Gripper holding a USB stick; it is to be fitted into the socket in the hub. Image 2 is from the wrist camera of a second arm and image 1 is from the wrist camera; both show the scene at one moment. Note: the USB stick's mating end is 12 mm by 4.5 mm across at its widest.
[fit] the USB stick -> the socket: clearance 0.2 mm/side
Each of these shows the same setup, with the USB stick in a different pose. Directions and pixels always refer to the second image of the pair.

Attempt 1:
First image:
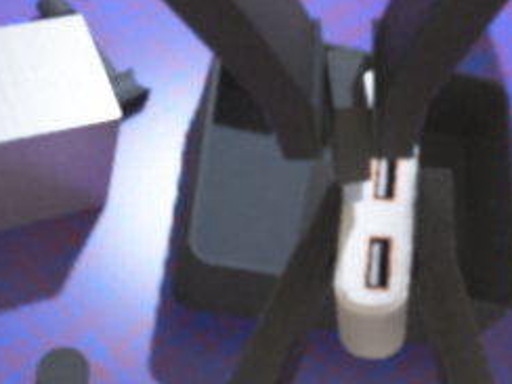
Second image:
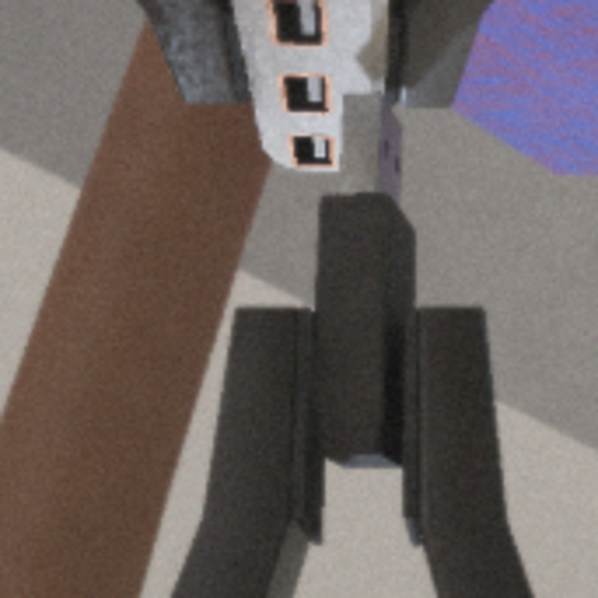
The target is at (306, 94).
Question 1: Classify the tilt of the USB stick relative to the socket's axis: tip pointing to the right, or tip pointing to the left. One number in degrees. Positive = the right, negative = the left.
0.8
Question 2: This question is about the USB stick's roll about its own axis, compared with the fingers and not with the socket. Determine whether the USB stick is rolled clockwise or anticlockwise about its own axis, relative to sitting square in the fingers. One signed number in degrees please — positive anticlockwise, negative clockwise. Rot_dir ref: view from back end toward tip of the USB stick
8.4
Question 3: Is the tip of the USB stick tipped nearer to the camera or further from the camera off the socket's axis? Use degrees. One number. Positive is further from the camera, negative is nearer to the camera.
0.4
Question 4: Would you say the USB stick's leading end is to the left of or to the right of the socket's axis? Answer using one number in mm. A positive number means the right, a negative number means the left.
7.8
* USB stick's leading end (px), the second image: (373, 110)

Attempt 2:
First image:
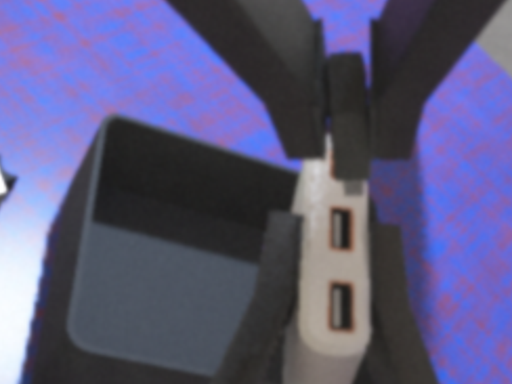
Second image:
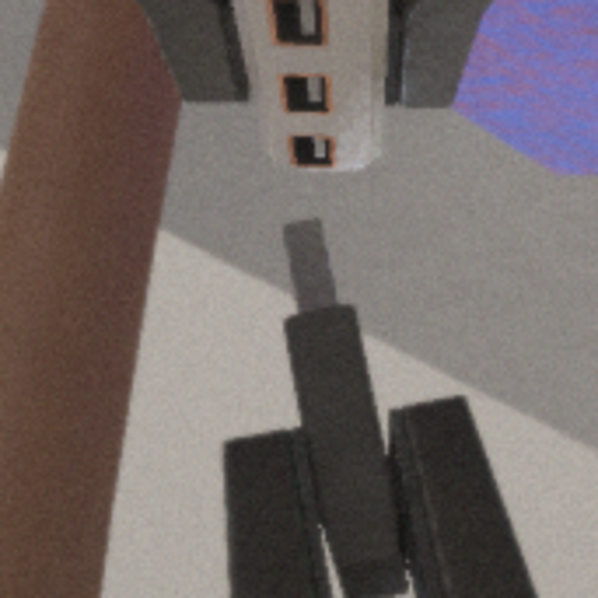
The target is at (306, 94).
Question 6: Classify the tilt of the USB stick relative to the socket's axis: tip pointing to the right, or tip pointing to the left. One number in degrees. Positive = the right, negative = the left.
-11.6
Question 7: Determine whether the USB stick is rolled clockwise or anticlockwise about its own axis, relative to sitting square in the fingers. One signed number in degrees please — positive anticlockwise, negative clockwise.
3.4
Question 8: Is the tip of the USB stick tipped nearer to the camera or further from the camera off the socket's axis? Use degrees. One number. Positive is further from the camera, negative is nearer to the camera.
16.3
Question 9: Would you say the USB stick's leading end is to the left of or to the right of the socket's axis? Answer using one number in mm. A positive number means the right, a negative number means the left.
0.6
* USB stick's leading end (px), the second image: (306, 245)

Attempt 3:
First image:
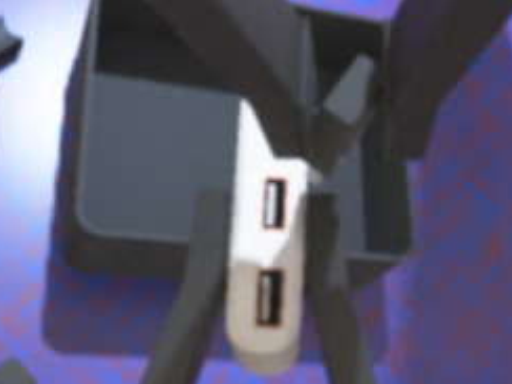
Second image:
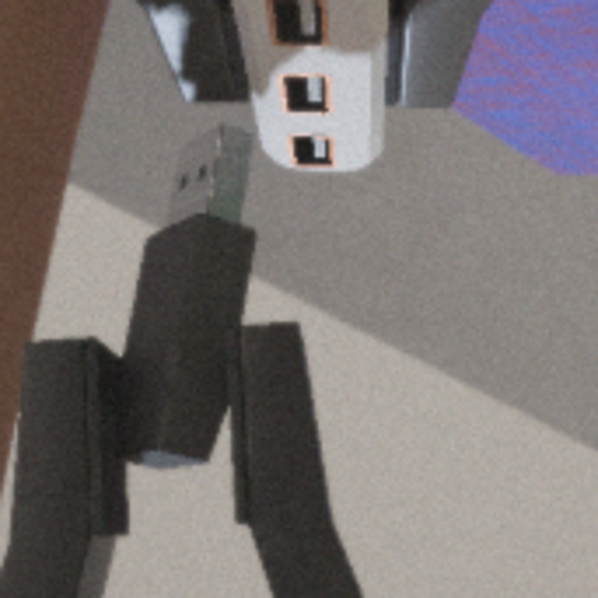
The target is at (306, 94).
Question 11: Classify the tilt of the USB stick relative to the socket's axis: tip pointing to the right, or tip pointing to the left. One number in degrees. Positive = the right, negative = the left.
6.5
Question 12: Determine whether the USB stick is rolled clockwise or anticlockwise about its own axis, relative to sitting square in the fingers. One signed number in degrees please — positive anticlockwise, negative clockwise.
-32.1
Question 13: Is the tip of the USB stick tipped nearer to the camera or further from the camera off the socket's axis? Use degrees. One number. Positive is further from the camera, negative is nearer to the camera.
2.4
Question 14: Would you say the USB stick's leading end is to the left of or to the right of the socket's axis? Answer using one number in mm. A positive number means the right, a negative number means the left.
-10.2
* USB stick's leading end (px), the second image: (217, 138)

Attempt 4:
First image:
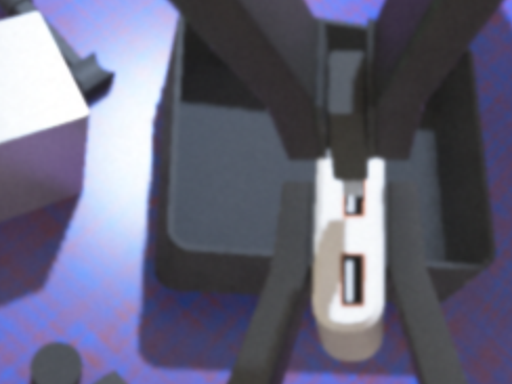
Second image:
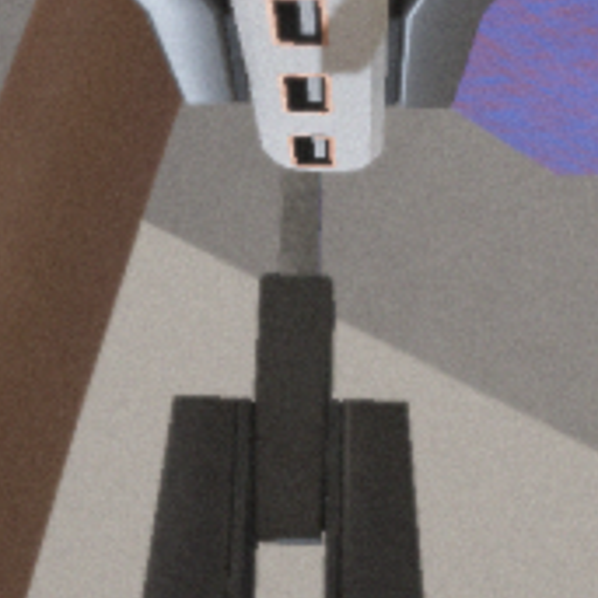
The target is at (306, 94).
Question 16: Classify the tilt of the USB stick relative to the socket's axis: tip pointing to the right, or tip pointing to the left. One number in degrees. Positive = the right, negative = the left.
0.0
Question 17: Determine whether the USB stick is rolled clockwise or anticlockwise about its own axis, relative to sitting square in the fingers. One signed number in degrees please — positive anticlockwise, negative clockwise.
0.0
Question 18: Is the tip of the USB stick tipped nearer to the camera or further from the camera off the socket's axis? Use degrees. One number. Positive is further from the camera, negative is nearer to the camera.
0.0
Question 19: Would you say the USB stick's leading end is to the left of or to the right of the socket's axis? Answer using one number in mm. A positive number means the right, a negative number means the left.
0.0
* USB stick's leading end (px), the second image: (302, 185)

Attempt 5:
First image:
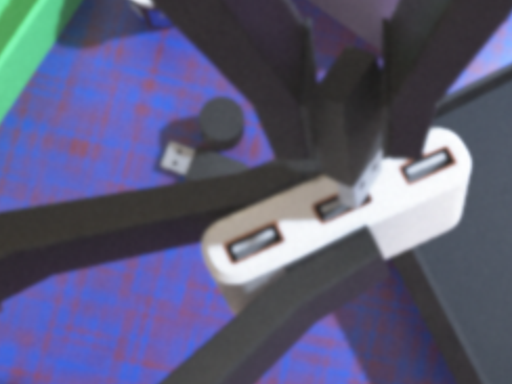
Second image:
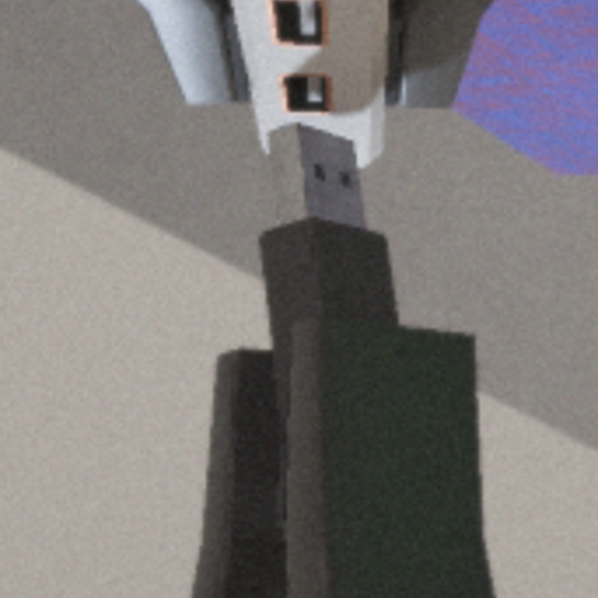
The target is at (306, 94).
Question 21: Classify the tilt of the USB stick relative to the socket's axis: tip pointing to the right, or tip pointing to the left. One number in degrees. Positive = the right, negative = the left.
-9.1
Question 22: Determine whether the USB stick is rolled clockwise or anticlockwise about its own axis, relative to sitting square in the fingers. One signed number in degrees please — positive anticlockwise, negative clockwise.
-29.8
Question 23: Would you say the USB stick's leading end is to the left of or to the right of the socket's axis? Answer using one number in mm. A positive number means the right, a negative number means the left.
0.7
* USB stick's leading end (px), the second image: (310, 135)
